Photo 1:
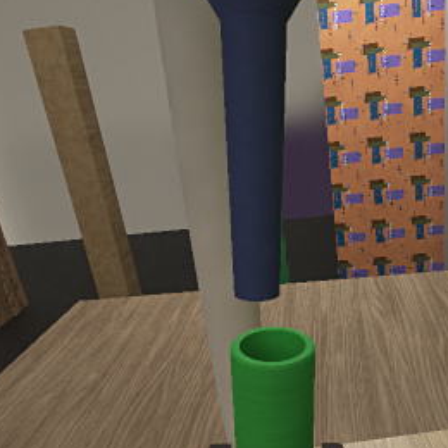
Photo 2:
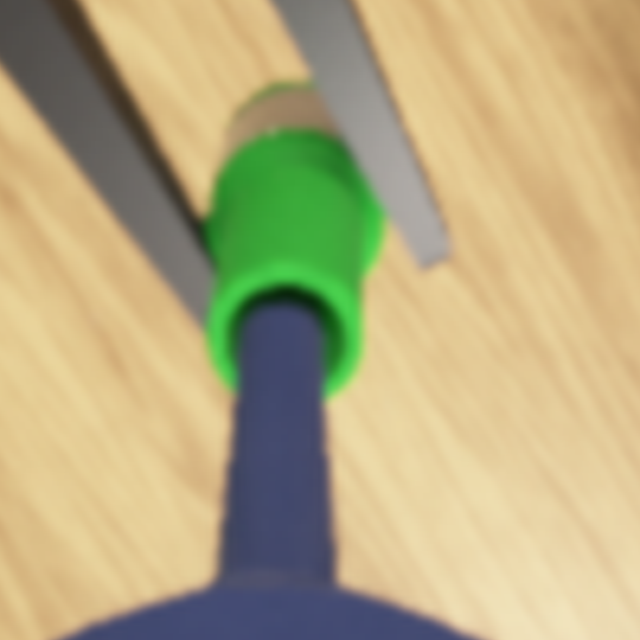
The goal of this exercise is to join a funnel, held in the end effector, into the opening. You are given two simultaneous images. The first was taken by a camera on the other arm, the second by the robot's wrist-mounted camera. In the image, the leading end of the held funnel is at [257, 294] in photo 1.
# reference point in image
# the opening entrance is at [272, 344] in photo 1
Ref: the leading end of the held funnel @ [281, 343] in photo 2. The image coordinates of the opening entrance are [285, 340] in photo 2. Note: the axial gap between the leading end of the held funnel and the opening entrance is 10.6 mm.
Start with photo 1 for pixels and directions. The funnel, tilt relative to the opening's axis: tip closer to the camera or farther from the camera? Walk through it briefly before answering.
If it were straight, the funnel would be seen about 67° from end-on
It's seen about 72° from end-on
Its back end leans 72 - 67 = 5° farther from the camera, so its tip points closer to the camera
Answer: Closer
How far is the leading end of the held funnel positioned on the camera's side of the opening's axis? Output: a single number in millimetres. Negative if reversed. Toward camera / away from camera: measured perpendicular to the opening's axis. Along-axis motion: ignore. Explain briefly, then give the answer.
Photo 1: tip at [257, 294], opening at [272, 344]
Photo 2: tip at [281, 343], opening at [285, 340]
Let g be the gap along the axis, d the offset away from photo 1's camera, and s the offset to the right in photo 1
s ≈ -2.2 mm
In photo 1 it looks 7.4 mm out along the axis: 0.88 g + 0.48 d + 0.01 s = 7.4
In photo 2 it looks -0.4 mm across the axis (right is positive): 0.57 d - 0.82 s = -0.4
Solving: g = 10.5 mm, d = -3.9 mm
Answer: +3.9
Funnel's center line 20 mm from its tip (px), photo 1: [255, 152]
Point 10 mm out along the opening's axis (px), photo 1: [271, 287]
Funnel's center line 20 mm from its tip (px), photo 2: [278, 482]
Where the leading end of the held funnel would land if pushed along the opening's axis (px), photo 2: [285, 292]
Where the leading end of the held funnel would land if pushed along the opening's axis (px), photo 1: [258, 357]
